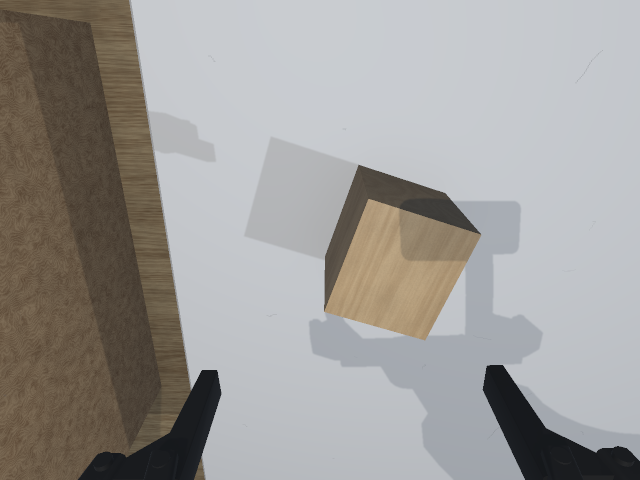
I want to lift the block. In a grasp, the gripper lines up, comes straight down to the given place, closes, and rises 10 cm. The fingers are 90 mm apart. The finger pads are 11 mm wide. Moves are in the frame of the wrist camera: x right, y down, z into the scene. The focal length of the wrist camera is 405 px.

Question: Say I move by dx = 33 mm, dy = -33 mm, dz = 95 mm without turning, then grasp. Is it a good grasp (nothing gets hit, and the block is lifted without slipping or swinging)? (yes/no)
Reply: yes

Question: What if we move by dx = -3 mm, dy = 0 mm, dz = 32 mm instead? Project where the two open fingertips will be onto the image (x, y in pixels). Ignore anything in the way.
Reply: (232, 355) and (446, 351)

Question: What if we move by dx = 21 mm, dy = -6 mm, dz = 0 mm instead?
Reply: (279, 363) and (545, 358)

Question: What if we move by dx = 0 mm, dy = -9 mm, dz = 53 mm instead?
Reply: (247, 324) and (438, 320)

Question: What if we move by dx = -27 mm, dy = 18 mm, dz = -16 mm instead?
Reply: (119, 459) and (416, 456)

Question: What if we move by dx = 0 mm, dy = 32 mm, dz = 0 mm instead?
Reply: (219, 474) and (484, 472)

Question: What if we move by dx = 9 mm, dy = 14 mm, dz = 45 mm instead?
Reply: (263, 377) and (463, 374)

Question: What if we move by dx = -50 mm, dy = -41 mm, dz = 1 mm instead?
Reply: (76, 262) and (336, 256)
